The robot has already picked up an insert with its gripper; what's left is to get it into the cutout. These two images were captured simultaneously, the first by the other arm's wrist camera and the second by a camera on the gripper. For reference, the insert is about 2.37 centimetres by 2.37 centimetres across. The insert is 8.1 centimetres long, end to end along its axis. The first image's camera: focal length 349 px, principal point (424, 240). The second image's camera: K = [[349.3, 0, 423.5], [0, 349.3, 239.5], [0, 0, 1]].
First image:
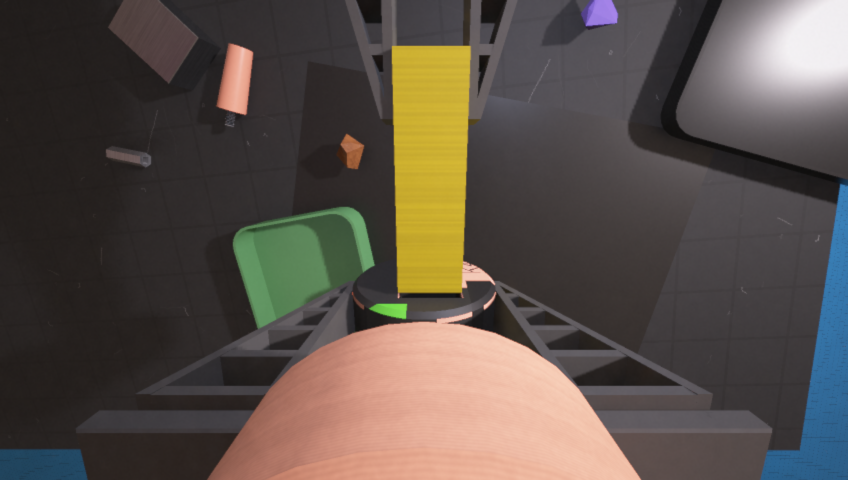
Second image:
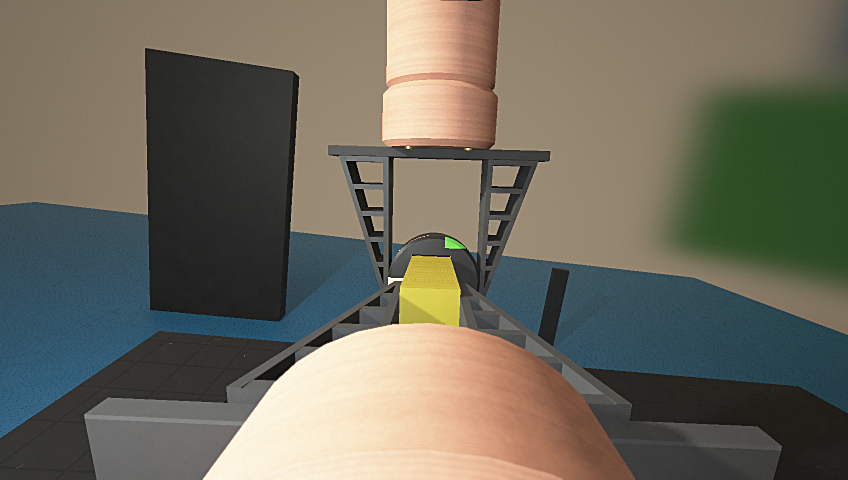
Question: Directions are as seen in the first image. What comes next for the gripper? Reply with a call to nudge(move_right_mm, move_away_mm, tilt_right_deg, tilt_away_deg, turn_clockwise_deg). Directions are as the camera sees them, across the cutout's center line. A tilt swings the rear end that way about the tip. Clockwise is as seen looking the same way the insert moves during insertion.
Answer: nudge(0.0, 0.0, 0, 0, 0)
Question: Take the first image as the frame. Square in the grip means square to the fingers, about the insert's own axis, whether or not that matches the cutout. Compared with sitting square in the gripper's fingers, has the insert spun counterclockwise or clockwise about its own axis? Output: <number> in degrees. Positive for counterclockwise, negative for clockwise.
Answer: 0
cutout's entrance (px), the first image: (429, 283)
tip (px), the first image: (429, 279)
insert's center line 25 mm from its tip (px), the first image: (429, 218)
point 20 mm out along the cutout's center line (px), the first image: (429, 236)
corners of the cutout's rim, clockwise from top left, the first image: (401, 272), (456, 272), (462, 297), (397, 297)
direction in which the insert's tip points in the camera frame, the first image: [0.00, 0.95, 0.30]
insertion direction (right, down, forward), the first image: [0.00, 0.95, 0.30]
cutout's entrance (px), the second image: (430, 274)
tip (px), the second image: (430, 275)
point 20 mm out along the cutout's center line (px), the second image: (430, 281)
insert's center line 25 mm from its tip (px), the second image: (430, 284)
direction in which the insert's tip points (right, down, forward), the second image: [0.03, -0.11, 0.99]
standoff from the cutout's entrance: 2.0 mm
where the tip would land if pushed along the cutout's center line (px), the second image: (430, 274)
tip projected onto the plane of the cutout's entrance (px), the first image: (429, 283)
